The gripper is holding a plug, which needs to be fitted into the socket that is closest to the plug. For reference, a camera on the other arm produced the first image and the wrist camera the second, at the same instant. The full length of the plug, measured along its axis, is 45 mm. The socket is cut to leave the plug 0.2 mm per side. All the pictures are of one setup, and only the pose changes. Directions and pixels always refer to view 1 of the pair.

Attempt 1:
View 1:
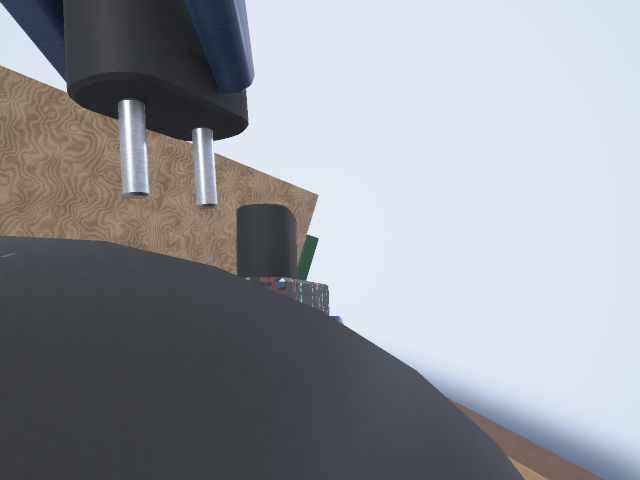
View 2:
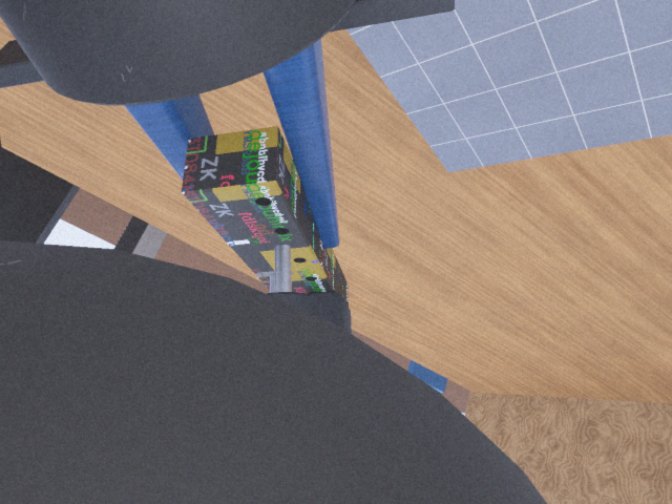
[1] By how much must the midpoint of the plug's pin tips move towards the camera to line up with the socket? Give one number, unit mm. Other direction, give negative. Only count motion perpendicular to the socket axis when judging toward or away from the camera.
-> 0.7

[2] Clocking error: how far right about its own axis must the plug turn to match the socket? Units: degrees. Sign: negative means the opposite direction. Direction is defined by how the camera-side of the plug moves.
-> 21

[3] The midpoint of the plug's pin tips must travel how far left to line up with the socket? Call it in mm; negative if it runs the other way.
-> -2.4
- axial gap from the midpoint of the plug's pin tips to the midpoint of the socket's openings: 15.2 mm

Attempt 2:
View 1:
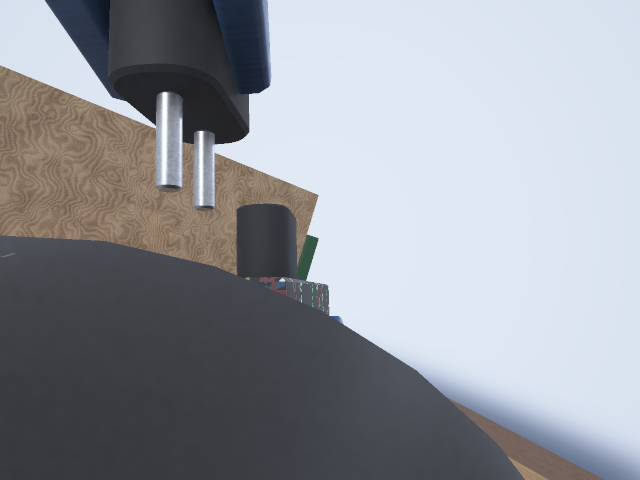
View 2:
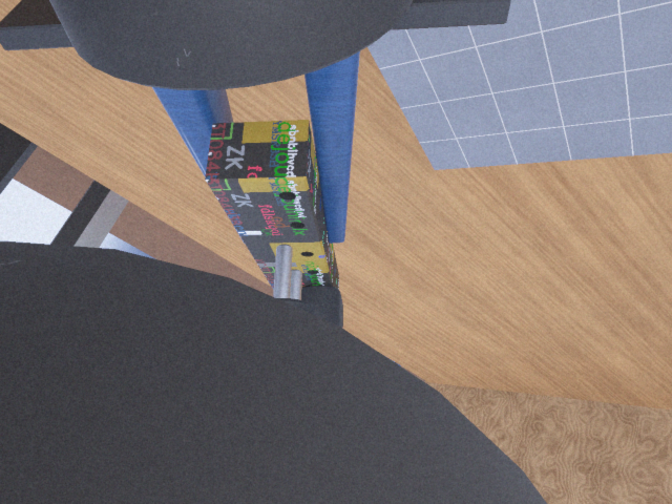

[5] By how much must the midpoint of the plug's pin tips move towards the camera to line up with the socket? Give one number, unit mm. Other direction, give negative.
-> 0.0

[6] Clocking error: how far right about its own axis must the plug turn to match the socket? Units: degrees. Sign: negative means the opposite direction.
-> 0

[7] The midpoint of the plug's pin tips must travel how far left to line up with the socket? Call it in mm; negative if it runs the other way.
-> 0.0
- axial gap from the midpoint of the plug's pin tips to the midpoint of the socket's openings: 15.6 mm

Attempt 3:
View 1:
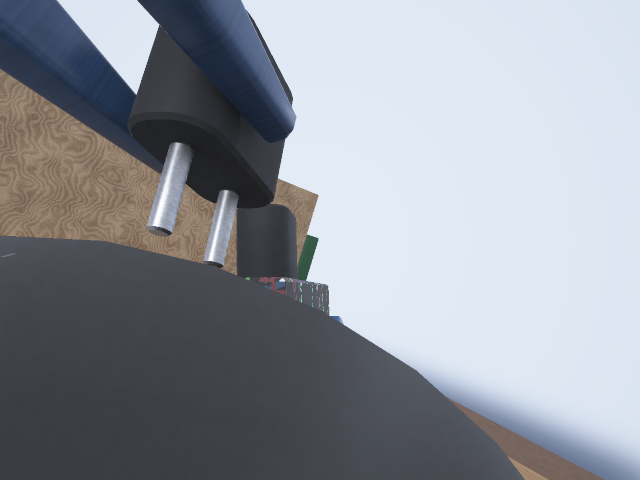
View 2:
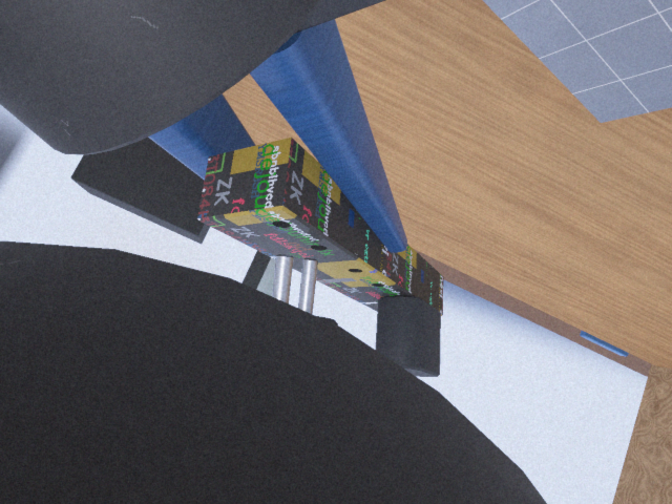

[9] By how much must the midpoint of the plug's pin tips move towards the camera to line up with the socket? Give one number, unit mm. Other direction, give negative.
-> 0.0

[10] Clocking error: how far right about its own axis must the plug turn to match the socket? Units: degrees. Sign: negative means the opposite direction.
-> 13

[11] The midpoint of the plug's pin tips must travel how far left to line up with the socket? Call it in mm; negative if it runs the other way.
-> 0.0
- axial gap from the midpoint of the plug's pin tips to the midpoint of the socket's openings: 5.8 mm

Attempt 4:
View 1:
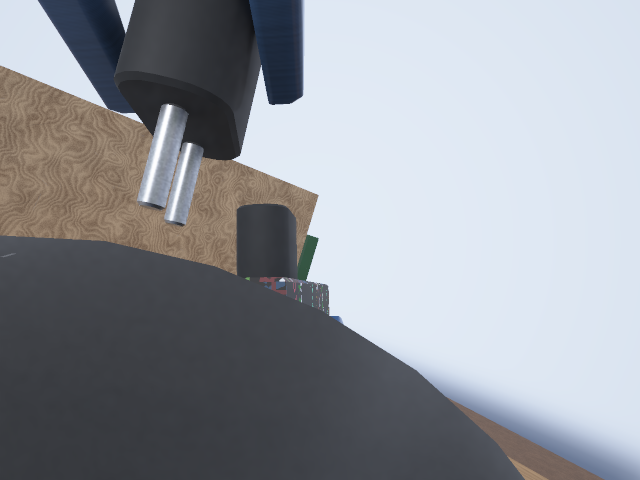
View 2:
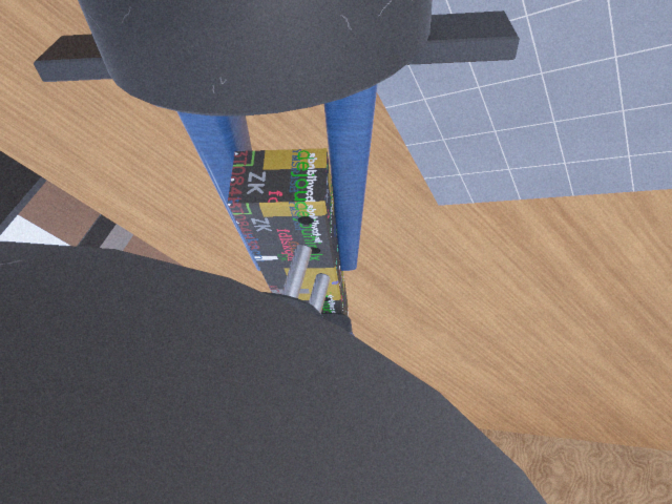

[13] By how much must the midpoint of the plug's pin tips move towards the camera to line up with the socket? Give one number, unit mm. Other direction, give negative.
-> -4.2

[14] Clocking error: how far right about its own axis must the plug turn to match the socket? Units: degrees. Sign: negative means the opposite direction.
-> -11

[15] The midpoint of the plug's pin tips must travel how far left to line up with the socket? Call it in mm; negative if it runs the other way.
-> -4.4
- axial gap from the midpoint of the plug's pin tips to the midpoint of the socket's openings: 11.6 mm
